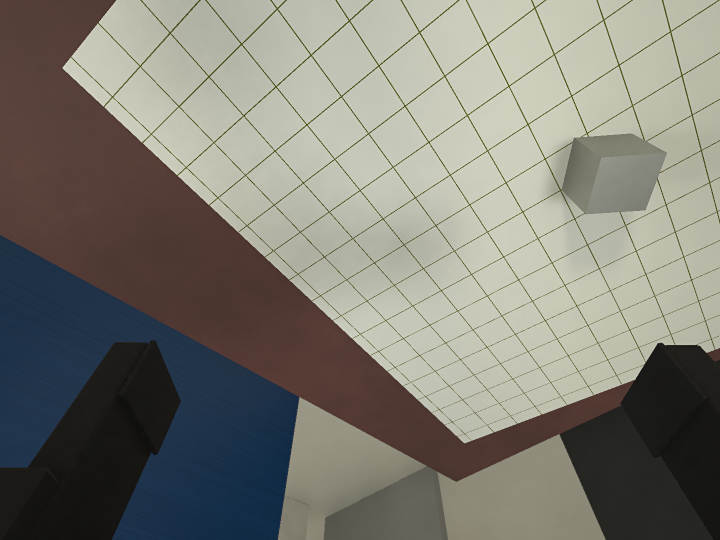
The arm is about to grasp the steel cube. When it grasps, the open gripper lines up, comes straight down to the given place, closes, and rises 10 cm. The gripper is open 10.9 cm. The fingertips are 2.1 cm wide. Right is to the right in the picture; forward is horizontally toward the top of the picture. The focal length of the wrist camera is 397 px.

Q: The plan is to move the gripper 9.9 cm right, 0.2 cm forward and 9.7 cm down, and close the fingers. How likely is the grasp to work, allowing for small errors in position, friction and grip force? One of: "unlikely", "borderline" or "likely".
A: likely
